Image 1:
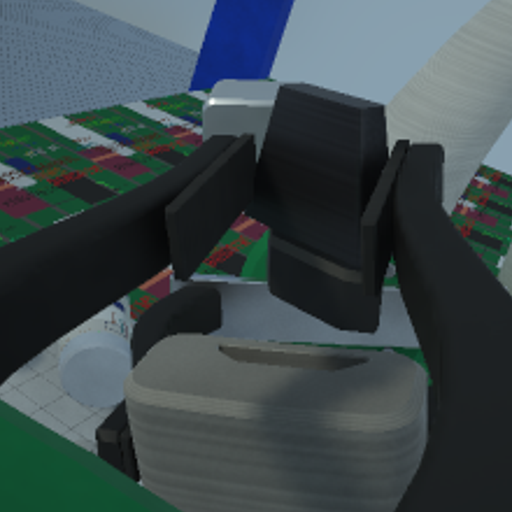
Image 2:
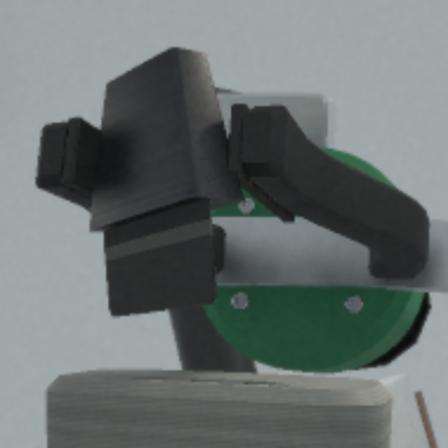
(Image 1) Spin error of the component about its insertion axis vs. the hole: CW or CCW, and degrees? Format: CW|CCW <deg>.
CW 31

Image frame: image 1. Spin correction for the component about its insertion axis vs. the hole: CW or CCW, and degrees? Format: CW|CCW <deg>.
CCW 31

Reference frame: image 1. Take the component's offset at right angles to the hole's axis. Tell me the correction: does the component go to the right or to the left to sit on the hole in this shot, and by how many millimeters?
To the left, 5.0 millimeters

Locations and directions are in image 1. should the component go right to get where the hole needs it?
no

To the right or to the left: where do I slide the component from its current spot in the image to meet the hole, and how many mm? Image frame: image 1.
To the left, 5.0 mm

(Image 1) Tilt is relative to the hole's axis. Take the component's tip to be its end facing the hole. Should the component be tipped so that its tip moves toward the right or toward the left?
Its tip should move toward the right.

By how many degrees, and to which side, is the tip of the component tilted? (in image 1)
6° to the left
